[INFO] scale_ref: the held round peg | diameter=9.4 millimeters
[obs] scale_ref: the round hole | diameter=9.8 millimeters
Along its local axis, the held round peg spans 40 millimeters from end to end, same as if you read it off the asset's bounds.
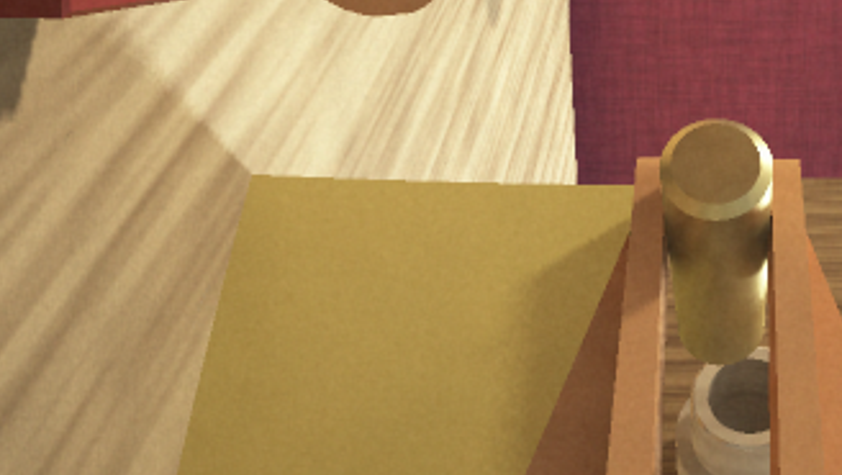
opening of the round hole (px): [749, 395]
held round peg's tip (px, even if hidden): [721, 327]
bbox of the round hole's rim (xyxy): [707, 358, 792, 433]
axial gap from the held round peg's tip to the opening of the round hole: 11.0 mm
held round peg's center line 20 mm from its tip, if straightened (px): [722, 228]
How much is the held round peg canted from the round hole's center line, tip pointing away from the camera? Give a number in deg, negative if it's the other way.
9
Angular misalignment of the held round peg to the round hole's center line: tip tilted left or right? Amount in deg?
1° right
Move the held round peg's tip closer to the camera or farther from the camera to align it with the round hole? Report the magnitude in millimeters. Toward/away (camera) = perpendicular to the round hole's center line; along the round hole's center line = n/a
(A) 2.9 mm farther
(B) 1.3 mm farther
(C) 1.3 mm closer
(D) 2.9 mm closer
D
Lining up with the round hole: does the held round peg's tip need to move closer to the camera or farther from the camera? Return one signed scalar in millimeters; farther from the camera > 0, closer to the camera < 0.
-2.9
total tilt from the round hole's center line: 9°
